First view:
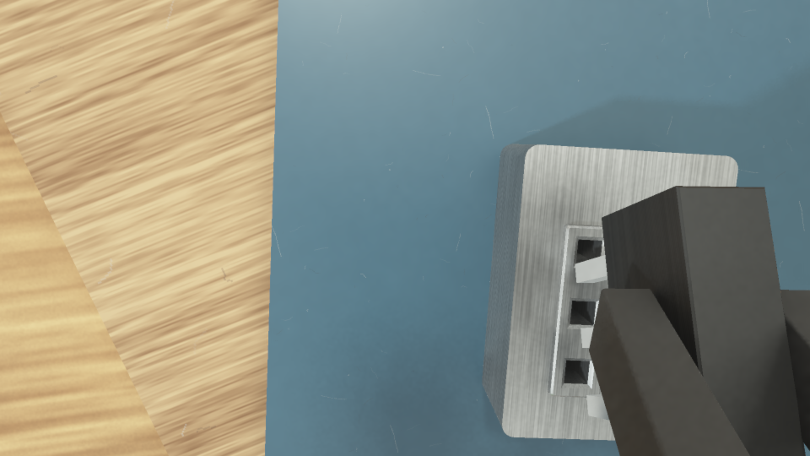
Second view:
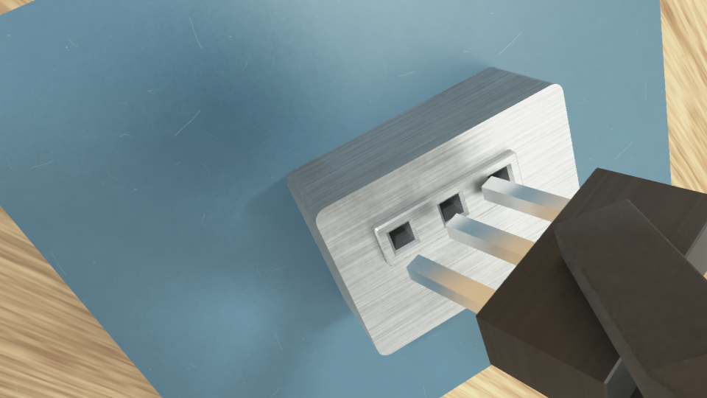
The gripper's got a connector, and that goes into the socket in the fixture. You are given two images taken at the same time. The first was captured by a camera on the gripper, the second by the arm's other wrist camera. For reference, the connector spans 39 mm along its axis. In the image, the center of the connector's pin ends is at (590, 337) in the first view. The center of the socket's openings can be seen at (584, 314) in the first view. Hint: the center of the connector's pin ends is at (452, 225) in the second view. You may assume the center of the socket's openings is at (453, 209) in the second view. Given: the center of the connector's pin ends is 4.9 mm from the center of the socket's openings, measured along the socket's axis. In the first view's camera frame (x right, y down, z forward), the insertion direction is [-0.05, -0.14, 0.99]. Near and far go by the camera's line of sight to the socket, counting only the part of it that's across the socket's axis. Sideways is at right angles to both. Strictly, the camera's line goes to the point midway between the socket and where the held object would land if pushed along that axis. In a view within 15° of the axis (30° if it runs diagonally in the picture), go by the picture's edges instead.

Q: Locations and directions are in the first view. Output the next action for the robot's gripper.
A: Swing the connector's back end 7° left and 19° down in the image, pivoting on its leading end. Roll it 3° clockwise, as seen from its back end. Move the connector 3.1 mm up in the image. Then slide it straight in.
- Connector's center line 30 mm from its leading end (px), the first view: (693, 333)
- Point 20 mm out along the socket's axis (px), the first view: (627, 349)
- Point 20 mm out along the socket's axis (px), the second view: (513, 254)
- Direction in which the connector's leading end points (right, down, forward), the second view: [-0.66, -0.28, 0.69]
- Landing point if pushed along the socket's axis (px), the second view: (440, 215)
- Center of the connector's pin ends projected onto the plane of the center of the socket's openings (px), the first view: (581, 329)
